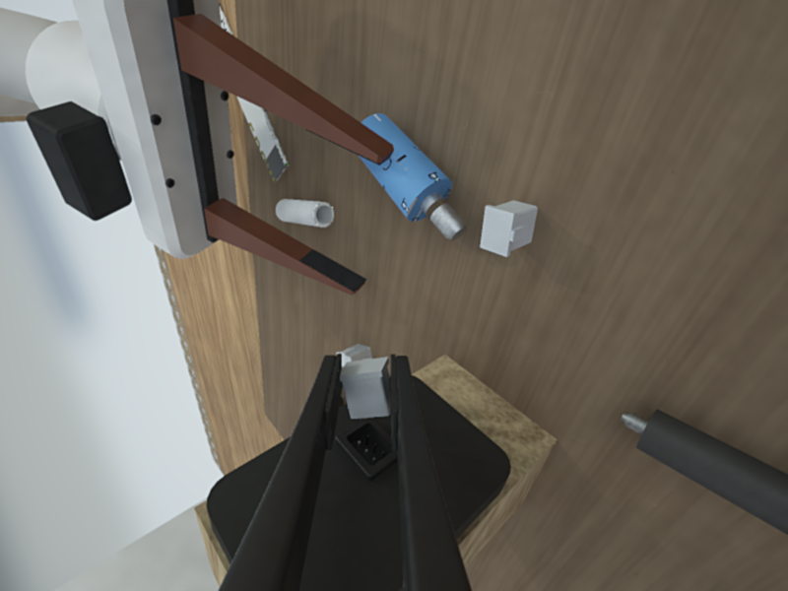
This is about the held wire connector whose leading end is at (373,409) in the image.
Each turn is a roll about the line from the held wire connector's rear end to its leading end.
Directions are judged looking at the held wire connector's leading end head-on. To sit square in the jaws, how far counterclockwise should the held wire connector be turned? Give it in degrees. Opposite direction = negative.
-13
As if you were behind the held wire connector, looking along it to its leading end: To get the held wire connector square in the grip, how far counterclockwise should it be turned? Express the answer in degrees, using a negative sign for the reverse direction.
13
